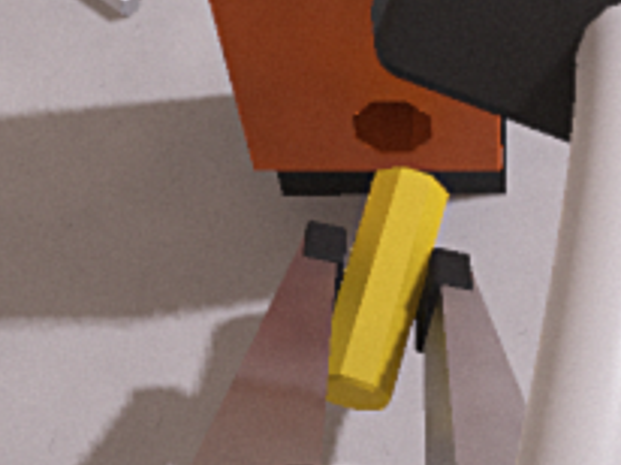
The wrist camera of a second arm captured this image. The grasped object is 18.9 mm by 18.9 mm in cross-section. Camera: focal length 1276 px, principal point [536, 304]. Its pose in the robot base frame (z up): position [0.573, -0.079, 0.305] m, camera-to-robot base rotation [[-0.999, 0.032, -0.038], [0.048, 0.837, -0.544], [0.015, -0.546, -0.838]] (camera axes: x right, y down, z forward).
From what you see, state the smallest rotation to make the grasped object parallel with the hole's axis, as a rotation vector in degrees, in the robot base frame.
[7, 0, 13]

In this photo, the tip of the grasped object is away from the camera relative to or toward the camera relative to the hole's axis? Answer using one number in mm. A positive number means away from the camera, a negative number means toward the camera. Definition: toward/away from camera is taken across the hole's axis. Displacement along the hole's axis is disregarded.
9

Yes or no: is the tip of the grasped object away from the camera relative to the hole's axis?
yes

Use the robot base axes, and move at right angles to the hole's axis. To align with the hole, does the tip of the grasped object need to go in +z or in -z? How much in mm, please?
10 mm +z

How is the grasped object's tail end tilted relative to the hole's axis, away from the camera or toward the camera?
away

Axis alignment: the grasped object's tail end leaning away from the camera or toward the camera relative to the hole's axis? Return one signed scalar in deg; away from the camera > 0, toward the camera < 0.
8

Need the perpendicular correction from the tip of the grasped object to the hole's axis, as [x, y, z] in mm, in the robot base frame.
[4.3, -0.1, 9.9]
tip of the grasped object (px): [411, 186]
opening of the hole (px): [393, 128]
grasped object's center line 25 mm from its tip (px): [385, 271]
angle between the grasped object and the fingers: 38°
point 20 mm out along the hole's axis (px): [389, 191]
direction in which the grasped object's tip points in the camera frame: [0.21, -0.88, 0.43]

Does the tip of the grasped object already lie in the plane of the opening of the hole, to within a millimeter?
no
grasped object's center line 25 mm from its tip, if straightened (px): [407, 267]
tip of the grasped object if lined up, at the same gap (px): [391, 161]
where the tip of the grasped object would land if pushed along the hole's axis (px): [412, 154]
